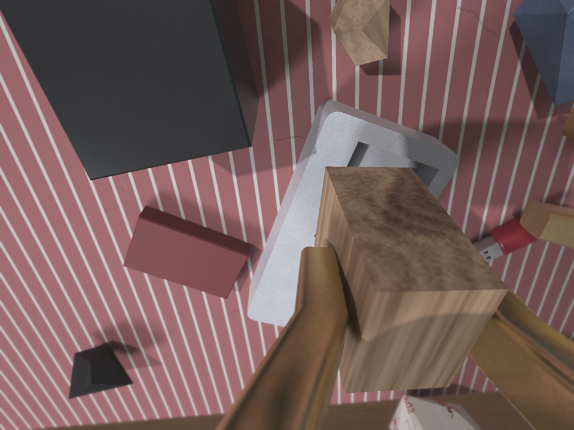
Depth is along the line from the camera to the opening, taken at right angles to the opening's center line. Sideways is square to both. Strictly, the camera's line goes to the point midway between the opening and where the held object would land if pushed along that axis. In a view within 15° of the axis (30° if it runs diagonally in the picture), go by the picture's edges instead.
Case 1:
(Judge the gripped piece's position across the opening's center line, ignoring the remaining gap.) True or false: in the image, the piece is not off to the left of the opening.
False

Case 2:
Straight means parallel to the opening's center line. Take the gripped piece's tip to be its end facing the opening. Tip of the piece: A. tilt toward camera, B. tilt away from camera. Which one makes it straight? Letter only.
B

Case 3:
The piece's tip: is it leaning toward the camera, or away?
toward

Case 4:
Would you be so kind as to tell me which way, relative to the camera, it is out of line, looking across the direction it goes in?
Toward the camera

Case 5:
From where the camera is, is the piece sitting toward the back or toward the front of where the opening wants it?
front

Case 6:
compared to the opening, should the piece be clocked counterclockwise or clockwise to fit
clockwise
